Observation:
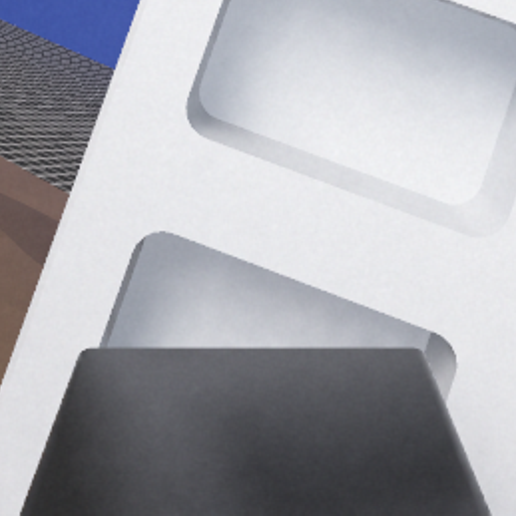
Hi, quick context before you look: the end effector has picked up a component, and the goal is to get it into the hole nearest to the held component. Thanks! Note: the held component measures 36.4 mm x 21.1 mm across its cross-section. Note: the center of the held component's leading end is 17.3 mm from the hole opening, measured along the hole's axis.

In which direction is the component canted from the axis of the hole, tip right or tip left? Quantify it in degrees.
Left, 3°
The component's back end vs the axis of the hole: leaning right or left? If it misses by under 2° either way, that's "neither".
Right
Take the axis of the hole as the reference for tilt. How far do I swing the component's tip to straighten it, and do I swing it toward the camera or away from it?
4°, away from the camera
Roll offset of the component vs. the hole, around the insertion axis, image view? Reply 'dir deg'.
ccw 20
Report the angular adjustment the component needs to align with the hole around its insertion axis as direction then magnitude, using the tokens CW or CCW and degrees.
CW 20
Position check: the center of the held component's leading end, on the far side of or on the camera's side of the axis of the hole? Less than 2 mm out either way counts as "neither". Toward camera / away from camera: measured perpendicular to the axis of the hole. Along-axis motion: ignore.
neither
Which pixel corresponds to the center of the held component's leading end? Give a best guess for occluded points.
(252, 448)
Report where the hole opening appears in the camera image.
(266, 386)
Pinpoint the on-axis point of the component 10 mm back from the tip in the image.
(253, 503)
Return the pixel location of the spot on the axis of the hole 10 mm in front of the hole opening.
(264, 421)
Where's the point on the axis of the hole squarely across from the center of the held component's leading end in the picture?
(262, 451)
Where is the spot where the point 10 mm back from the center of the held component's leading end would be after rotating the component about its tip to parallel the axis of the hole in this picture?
(248, 496)
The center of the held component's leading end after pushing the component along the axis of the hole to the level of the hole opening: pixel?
(257, 383)
